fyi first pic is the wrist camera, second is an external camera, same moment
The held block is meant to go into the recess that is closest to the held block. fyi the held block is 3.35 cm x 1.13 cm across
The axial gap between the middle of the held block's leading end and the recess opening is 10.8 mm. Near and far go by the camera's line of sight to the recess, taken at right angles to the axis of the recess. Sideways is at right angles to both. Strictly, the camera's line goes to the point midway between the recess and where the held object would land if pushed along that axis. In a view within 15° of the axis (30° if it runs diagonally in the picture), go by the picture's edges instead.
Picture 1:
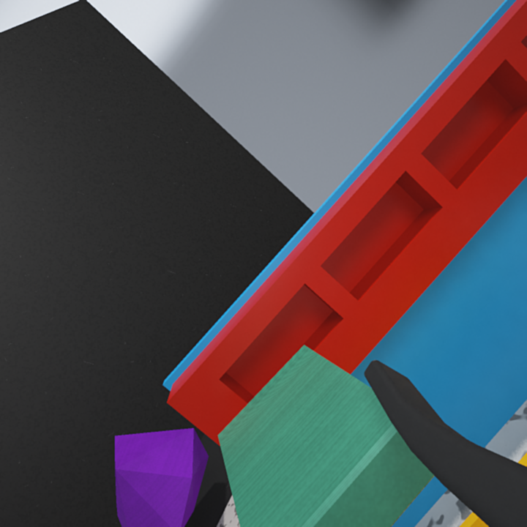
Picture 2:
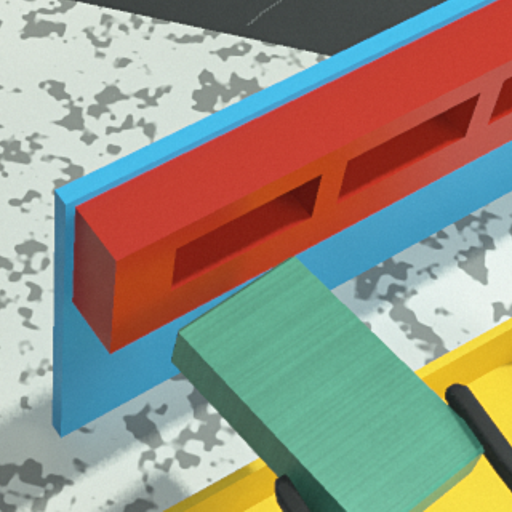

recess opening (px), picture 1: (281, 348)
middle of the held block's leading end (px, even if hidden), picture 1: (275, 402)
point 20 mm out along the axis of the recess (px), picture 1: (292, 369)
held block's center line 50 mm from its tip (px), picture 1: (342, 497)
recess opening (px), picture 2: (246, 232)
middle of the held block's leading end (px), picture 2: (230, 305)
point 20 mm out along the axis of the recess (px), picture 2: (302, 299)
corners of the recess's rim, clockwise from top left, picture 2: (175, 249), (322, 173), (311, 217), (170, 291)
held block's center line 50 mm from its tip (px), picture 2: (400, 479)
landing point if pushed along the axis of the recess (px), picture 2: (202, 269)
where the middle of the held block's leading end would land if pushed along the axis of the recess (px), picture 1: (270, 388)
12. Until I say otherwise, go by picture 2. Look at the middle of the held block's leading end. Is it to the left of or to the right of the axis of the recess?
left
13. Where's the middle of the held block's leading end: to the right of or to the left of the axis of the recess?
left
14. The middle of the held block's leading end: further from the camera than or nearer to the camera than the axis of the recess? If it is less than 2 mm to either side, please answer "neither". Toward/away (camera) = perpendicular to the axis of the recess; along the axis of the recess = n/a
neither
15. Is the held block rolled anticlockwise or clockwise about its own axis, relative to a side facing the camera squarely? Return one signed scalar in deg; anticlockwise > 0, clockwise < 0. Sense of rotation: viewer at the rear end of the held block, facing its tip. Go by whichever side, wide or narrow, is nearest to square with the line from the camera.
-31
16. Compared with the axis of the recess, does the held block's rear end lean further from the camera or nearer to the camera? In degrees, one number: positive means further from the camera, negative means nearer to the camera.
+4
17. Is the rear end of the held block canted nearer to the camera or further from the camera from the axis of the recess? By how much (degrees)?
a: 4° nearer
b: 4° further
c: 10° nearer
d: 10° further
b
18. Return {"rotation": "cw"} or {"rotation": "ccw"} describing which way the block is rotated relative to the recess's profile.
{"rotation": "cw"}
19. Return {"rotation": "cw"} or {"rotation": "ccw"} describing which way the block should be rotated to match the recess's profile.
{"rotation": "ccw"}
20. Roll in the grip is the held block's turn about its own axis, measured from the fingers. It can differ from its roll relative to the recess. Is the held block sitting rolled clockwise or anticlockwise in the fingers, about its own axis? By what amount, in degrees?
clockwise, 16°
